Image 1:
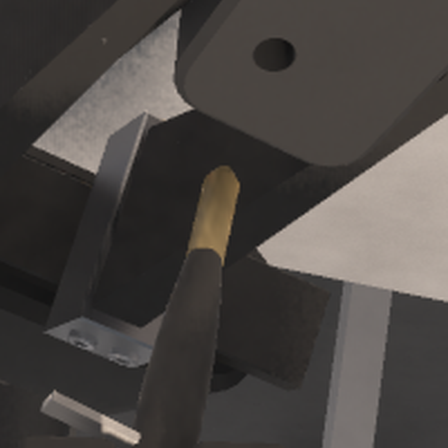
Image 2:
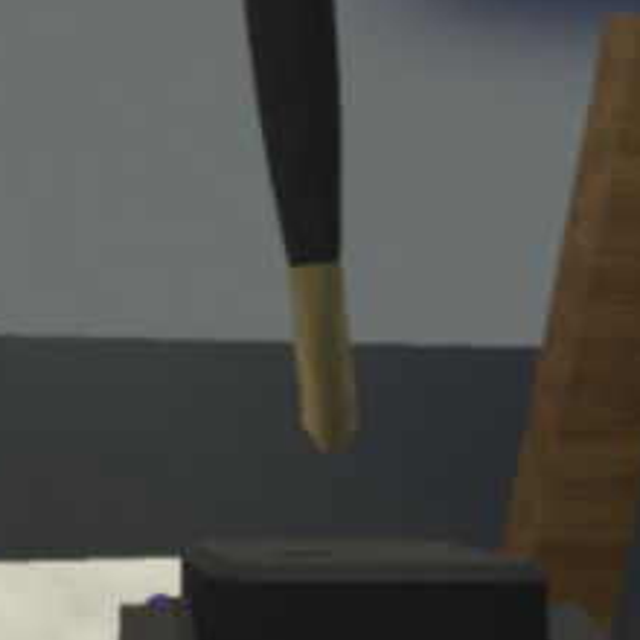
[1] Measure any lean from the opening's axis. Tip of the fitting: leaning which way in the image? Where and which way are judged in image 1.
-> Right
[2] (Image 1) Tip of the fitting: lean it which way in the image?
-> Left
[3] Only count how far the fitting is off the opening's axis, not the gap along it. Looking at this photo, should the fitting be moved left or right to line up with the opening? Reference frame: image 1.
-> It should be moved right.
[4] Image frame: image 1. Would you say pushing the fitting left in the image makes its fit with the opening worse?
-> Yes
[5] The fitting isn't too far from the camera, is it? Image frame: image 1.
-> Yes, it is.
